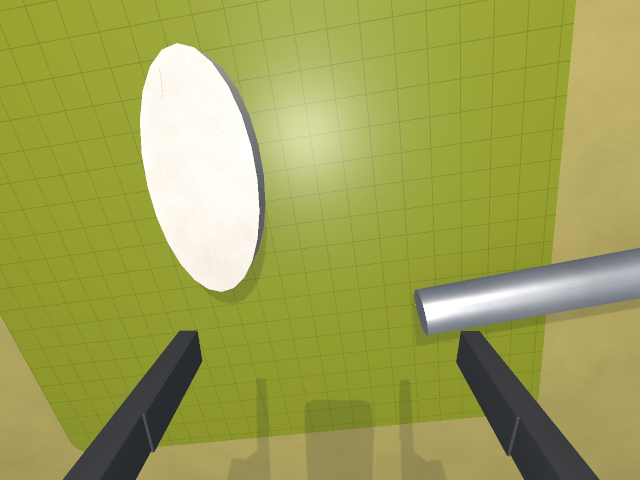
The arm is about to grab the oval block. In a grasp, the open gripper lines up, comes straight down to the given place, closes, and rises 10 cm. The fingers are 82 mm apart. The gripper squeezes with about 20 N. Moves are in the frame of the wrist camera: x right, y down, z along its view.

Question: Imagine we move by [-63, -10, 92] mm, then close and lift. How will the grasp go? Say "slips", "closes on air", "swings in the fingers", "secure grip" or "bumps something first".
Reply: slips

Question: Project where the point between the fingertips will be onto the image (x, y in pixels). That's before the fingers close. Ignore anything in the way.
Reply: [220, 278]
